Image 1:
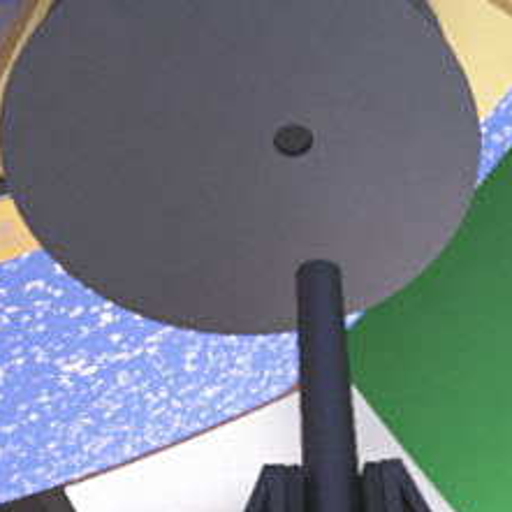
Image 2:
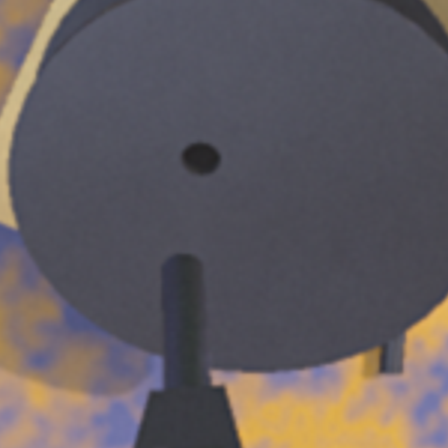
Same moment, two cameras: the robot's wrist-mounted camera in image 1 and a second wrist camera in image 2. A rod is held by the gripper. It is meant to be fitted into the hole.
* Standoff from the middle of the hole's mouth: 40.7 mm
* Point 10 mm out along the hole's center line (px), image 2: [198, 185]
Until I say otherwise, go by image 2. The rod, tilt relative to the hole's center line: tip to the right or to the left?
Left
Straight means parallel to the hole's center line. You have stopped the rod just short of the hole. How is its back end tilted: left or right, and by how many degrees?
Right, 5°
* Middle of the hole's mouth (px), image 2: [200, 159]
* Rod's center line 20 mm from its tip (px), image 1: [324, 375]
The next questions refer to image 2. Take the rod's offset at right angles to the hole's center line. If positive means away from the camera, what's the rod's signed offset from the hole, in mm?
-2.4 mm
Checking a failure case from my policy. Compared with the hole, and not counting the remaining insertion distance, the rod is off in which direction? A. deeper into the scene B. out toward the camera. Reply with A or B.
B
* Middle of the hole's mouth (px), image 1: [293, 141]
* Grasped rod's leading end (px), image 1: [317, 273]
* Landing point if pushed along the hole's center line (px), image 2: [195, 149]
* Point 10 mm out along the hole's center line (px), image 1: [295, 169]
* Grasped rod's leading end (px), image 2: [182, 270]
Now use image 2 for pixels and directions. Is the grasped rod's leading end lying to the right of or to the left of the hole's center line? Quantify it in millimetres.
1.4 mm left
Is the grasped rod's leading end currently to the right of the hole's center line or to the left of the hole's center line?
Left
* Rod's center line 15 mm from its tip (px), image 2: [185, 327]
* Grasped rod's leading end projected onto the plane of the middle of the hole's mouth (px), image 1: [305, 137]
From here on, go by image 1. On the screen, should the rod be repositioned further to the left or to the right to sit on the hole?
It should be repositioned further to the left.
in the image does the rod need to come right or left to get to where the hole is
left
